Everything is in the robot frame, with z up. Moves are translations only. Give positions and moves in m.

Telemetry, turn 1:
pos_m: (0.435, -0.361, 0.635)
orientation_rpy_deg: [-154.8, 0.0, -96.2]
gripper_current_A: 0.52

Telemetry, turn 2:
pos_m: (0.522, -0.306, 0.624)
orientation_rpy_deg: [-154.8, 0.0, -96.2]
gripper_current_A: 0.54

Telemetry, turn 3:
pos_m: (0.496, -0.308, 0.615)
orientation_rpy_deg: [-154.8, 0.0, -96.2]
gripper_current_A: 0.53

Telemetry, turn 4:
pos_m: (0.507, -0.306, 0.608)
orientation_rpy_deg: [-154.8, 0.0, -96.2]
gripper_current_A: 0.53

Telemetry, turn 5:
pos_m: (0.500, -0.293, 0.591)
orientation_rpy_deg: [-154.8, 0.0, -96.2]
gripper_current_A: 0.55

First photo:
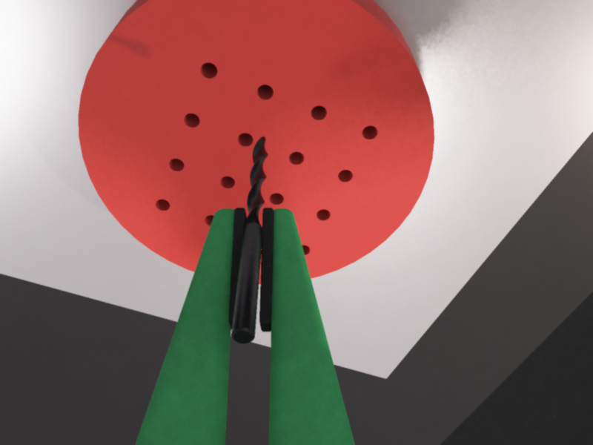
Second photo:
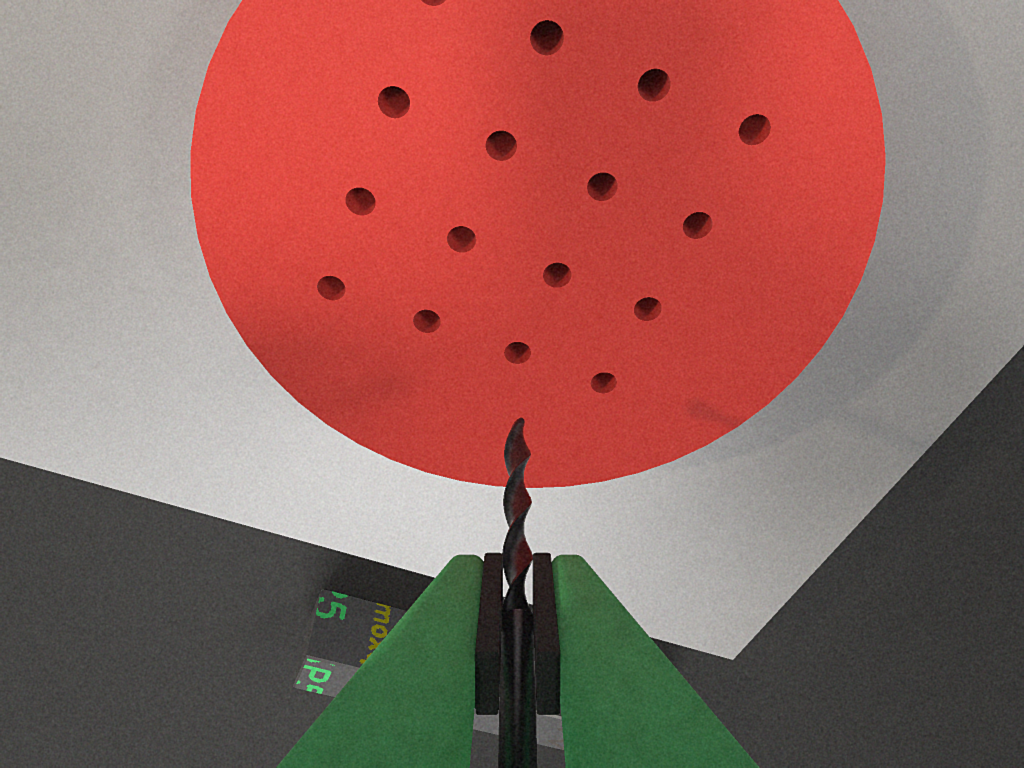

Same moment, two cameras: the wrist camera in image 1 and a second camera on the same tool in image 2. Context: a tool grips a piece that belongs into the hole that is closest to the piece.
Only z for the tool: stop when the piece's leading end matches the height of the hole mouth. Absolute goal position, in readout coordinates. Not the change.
(0.500, -0.293, 0.567)

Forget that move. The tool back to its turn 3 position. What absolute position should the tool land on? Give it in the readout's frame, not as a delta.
(0.496, -0.308, 0.615)

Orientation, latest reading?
[-154.8, 0.0, -96.2]

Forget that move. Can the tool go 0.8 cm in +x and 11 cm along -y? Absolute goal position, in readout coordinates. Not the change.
(0.508, -0.403, 0.591)
